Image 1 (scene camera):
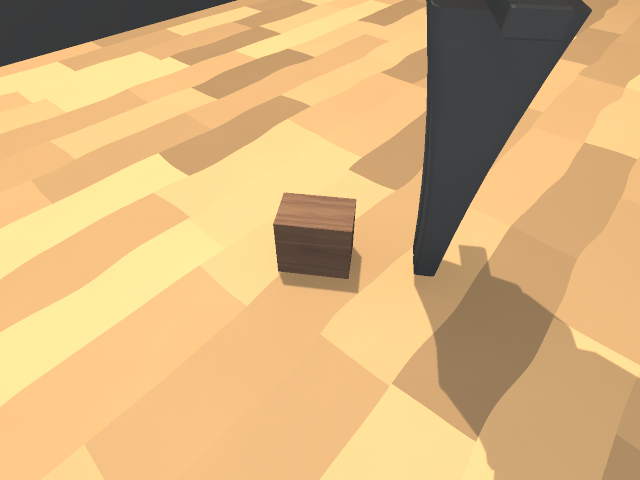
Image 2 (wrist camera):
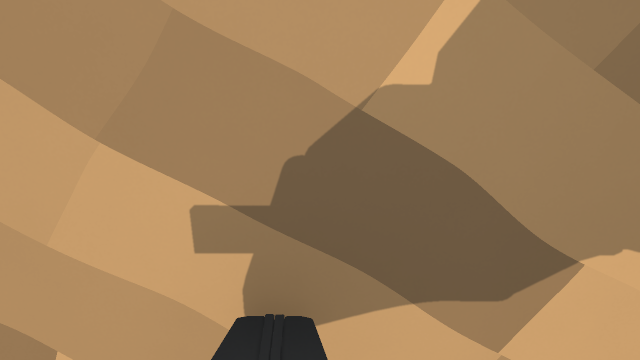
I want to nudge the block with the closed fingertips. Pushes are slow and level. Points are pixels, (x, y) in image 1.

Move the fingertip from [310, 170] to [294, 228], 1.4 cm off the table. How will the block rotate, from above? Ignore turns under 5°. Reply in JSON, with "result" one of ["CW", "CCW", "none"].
{"result": "CCW"}
